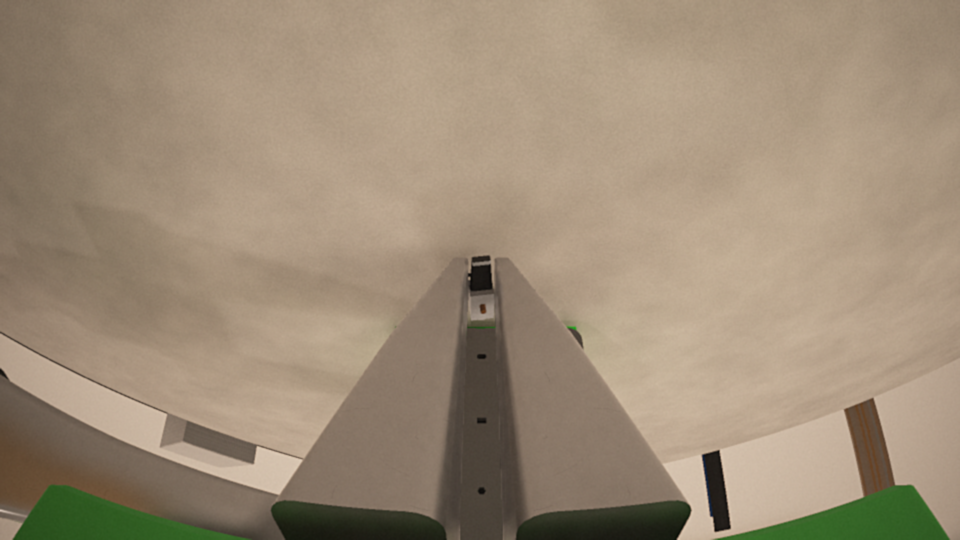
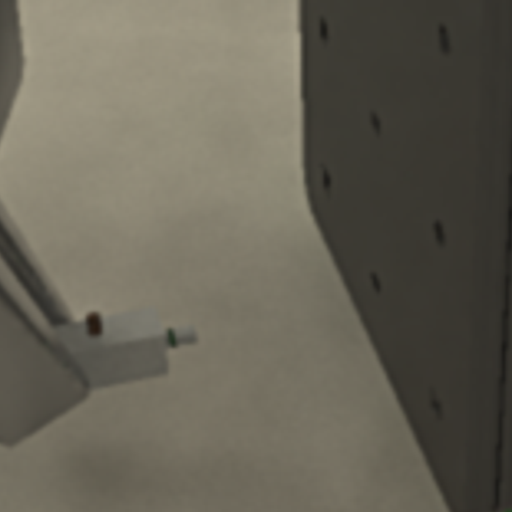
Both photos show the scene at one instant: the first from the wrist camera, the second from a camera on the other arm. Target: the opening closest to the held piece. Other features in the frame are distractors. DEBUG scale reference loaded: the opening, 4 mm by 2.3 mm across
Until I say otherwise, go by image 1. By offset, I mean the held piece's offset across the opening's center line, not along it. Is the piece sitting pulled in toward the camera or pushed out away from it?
Pushed out away from the camera, 3 mm.
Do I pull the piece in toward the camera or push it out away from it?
Pull it in toward the camera, 3 mm.
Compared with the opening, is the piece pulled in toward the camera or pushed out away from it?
Pushed out
